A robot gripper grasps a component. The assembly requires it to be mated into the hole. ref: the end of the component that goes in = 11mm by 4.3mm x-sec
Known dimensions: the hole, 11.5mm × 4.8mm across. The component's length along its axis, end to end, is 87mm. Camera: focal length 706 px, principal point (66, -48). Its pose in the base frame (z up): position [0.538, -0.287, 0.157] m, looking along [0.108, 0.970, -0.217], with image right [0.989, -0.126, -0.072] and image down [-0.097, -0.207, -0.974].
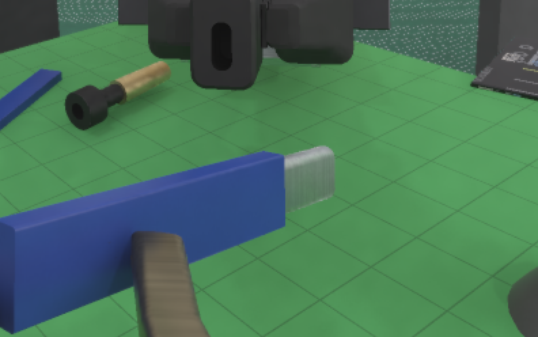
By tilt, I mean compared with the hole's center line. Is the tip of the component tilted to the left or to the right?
The tip is tilted to the right.
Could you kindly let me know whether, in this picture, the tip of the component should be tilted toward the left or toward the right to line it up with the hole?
The tip should be tilted toward the left.
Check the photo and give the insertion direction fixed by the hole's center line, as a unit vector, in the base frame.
[0.41, 0.88, -0.23]
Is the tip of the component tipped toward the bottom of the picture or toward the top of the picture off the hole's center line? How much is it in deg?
2° down
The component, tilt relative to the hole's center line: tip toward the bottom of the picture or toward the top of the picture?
down
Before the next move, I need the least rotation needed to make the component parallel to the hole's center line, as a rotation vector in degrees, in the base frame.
[5, 5, 29]
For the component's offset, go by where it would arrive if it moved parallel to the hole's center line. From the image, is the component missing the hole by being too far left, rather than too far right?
No
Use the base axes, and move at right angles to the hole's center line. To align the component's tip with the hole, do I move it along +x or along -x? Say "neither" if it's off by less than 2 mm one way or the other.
-x
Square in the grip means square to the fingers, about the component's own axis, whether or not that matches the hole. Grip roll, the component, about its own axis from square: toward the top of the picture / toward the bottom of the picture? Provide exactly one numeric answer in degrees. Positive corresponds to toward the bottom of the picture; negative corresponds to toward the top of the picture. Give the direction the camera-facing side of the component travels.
-1
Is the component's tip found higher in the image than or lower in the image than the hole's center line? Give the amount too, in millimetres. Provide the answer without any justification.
25.2 mm lower
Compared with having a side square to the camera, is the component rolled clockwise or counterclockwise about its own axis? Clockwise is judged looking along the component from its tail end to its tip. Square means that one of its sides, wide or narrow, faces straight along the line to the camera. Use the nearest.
clockwise
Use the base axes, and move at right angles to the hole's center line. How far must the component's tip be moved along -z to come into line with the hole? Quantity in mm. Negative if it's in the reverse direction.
-24.5
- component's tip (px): (326, 171)
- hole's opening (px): (221, 46)
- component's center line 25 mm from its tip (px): (260, 192)
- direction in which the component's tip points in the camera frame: [0.75, 0.04, 0.66]
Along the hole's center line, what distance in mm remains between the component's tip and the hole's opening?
Can't tell exactly when looking along the axis: about 4 to 22 mm. A look from the side would help.
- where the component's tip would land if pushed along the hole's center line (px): (324, 161)
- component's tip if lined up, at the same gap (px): (217, 50)
